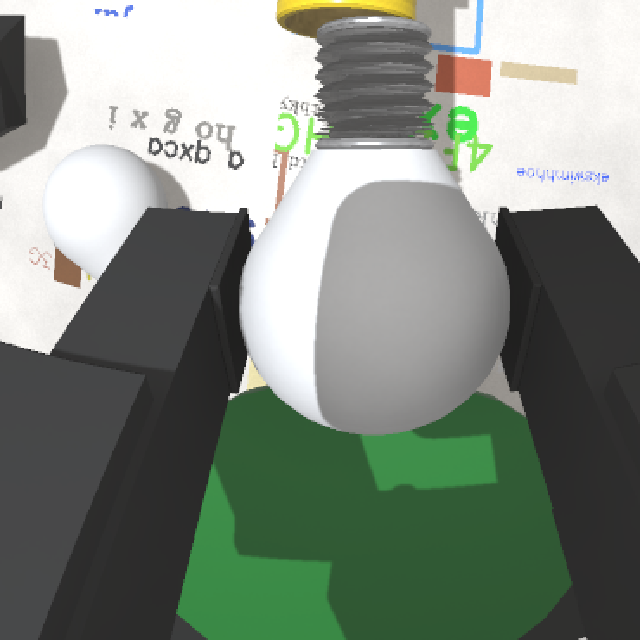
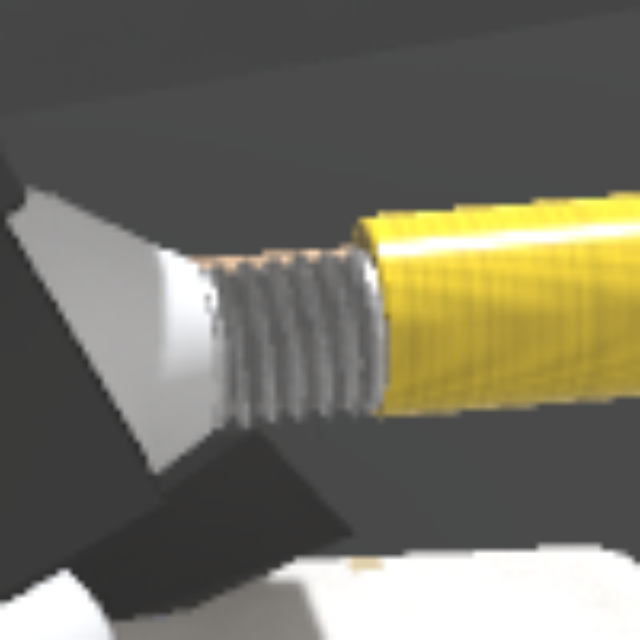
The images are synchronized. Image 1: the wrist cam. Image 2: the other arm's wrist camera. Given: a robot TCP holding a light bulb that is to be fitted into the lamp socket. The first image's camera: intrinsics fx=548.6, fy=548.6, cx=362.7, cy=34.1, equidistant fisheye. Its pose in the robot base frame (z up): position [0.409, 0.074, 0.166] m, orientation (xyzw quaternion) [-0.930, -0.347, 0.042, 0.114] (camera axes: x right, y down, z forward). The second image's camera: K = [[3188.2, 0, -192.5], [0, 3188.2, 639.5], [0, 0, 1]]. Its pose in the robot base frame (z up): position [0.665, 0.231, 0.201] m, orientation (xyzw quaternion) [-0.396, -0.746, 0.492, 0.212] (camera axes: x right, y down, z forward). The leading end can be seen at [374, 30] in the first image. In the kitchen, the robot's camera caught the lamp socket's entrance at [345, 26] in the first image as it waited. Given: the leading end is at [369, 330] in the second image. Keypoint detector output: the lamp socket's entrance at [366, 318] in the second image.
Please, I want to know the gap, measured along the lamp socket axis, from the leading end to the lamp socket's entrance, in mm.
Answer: 0.4
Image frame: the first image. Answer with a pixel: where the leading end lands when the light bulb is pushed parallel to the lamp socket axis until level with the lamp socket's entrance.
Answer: [374, 27]
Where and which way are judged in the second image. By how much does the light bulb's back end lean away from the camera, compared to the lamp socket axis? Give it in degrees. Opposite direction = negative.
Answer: -2
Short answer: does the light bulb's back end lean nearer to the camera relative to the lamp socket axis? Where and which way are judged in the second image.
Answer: yes
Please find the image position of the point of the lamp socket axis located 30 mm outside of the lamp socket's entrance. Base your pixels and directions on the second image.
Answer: [68, 342]
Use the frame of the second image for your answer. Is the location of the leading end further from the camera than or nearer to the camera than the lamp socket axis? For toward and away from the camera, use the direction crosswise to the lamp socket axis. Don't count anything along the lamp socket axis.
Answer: nearer
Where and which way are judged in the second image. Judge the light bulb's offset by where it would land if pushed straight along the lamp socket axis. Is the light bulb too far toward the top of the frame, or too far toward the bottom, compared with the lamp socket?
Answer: Too far toward the bottom
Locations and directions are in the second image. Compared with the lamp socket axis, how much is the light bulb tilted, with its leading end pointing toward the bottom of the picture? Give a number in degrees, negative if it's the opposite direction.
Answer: -1
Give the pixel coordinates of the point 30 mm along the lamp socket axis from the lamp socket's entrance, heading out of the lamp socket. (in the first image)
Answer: [337, 239]
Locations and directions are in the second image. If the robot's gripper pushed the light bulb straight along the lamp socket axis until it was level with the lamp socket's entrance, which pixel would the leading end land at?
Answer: [374, 329]
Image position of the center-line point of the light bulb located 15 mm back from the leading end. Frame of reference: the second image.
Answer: [219, 346]
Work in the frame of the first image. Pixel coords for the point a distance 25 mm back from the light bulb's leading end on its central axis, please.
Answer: [374, 208]
